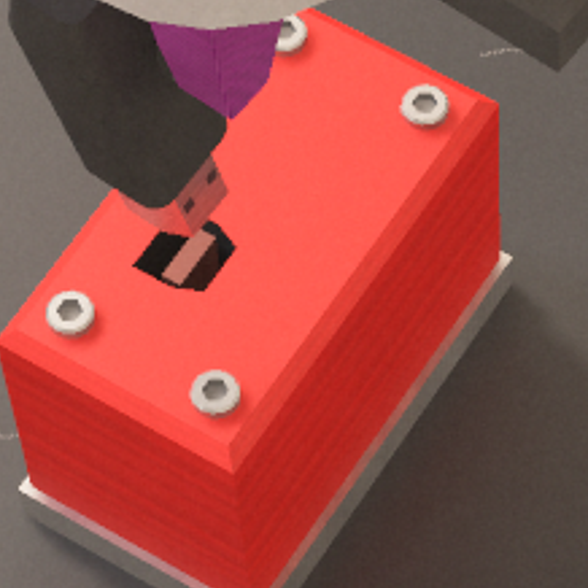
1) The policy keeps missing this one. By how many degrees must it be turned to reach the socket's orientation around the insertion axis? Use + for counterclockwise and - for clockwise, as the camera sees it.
5°
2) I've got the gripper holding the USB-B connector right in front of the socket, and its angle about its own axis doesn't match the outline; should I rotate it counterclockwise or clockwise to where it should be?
Rotate it 5° counterclockwise.
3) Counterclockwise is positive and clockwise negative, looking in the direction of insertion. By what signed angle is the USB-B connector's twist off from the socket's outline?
-5°
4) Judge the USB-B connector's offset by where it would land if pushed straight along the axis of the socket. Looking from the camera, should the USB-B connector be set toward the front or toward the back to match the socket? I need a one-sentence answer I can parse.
It should be set toward the back.
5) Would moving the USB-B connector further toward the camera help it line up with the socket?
No
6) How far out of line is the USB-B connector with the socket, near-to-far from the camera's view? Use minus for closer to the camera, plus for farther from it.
-3 mm
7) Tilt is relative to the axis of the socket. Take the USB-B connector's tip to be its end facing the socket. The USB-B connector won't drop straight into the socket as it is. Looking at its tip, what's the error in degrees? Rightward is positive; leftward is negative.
+8°
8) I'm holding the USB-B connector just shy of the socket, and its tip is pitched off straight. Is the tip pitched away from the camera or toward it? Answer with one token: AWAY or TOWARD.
AWAY
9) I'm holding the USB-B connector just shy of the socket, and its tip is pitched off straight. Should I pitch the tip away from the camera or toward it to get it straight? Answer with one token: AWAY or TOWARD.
TOWARD
